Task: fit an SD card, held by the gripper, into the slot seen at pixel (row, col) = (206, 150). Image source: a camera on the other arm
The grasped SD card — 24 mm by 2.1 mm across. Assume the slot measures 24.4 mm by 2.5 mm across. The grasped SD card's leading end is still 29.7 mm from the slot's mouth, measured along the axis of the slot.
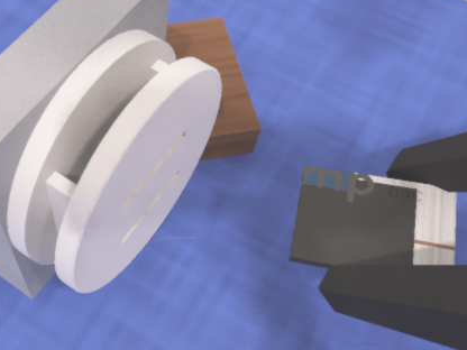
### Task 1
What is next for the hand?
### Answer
Swing the SD card's rear end 21° down in the image and 6° toward the camera, pivoting on its leading end. Shift the SD card 16.3 mm down in the image and 2.2 mm away from the camera. Then guide it straight in.
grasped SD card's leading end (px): x=296, y=211
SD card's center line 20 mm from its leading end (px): x=392, y=228
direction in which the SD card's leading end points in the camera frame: [-0.96, -0.20, 0.20]
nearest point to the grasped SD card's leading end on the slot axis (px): x=256, y=272
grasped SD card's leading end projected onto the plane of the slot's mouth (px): x=184, y=145
